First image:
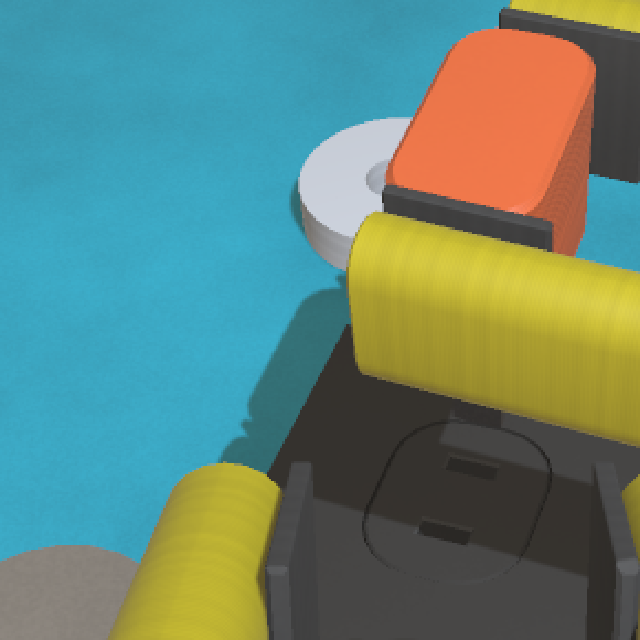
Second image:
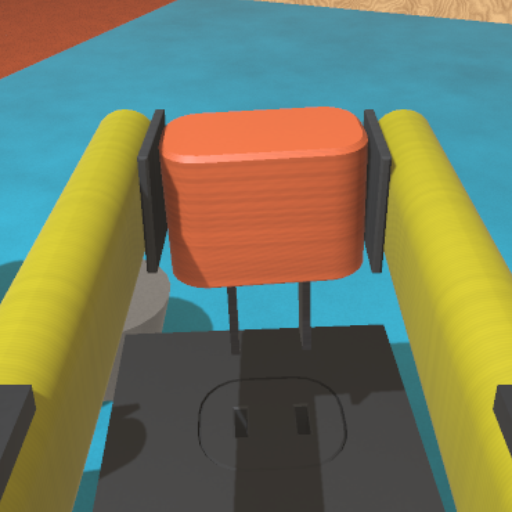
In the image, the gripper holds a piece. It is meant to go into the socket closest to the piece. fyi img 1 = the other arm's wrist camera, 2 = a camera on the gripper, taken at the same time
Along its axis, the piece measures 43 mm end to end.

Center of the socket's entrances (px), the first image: x=458, y=498
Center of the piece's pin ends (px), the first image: x=493, y=385
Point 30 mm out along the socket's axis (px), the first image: x=451, y=348
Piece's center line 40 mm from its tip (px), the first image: x=493, y=135
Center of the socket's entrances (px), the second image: x=271, y=420
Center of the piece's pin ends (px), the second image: x=270, y=341
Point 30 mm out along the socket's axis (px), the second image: x=272, y=302
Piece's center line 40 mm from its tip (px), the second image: x=263, y=145
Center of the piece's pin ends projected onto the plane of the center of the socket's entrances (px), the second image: x=269, y=443
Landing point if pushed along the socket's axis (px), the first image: x=495, y=511
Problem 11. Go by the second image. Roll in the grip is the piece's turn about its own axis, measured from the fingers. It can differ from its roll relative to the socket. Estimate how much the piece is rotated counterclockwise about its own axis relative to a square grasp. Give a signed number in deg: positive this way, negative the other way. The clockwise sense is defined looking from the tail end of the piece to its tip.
4
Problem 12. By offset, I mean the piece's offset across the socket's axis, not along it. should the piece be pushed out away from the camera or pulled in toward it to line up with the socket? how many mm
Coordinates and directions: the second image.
pushed out away from the camera, 6 mm
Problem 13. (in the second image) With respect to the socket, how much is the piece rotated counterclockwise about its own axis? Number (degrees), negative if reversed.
0
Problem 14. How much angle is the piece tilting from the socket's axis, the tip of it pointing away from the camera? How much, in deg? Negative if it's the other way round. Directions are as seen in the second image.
1
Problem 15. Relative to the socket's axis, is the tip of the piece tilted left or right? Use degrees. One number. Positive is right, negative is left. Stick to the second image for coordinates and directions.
2
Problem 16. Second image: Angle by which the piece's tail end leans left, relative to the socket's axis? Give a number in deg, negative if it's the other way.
2
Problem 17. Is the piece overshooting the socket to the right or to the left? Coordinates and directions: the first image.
right
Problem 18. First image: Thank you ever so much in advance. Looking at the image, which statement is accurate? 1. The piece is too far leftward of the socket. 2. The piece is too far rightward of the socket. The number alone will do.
2
